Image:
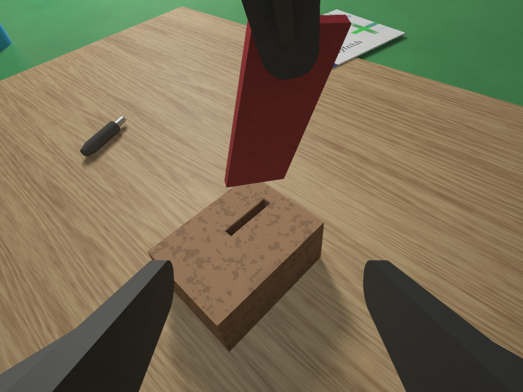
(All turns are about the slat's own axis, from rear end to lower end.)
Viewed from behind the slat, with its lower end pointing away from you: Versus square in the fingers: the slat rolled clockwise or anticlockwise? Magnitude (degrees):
anticlockwise, 19 degrees
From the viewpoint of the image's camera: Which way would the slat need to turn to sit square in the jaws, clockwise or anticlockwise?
clockwise
